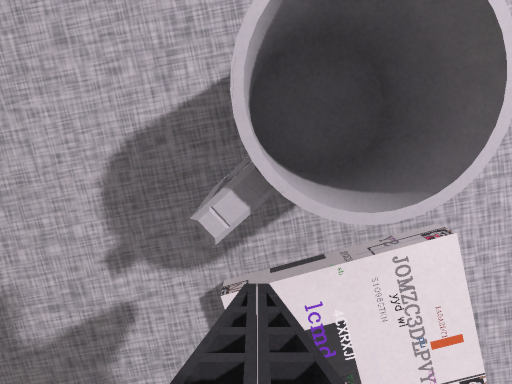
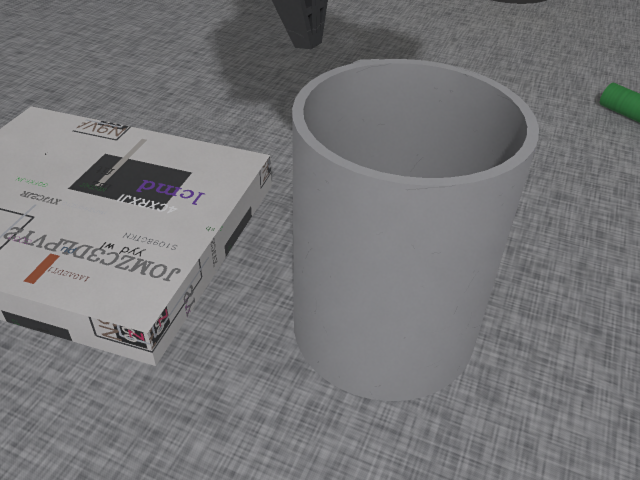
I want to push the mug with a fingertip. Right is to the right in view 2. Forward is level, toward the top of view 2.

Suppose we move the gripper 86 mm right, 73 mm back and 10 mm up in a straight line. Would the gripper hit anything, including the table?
Yes.
